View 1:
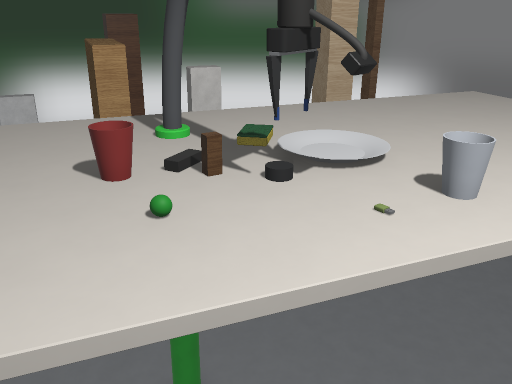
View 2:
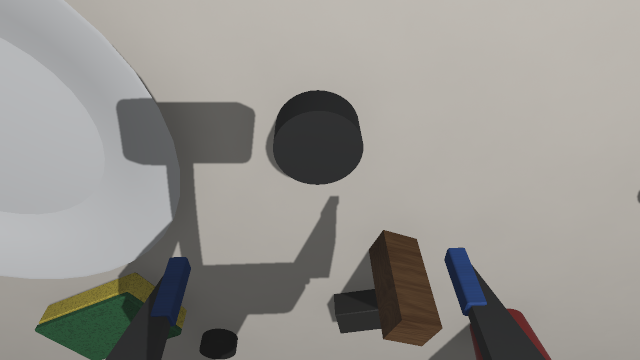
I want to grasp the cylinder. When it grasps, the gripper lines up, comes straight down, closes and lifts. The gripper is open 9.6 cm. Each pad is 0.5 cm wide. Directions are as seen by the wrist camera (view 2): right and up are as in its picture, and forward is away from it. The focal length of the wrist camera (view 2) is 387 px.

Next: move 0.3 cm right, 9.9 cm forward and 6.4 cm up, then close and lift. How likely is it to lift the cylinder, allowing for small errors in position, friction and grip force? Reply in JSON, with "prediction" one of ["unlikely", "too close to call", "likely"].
{"prediction": "likely"}

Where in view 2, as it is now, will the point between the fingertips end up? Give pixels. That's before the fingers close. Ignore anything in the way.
(323, 124)

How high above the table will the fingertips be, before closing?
1.0 cm

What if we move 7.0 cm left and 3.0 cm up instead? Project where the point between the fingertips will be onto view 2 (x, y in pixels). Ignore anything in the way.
(132, 179)

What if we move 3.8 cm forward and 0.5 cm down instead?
(318, 252)
